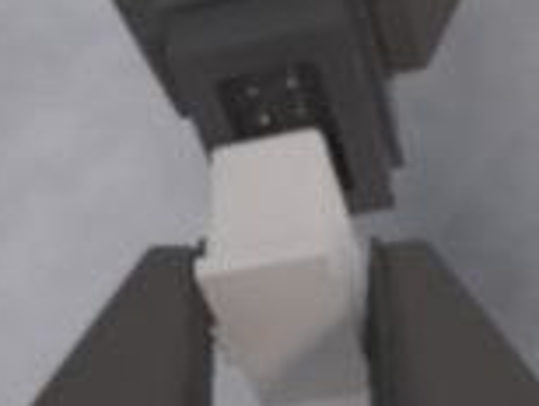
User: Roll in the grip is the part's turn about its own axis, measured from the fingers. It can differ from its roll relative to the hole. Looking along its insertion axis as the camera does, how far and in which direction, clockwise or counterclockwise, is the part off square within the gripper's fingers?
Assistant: It's 14° counterclockwise off square in the fingers.
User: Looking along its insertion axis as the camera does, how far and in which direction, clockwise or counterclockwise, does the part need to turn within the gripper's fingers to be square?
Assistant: It needs to turn 14° clockwise in the fingers.
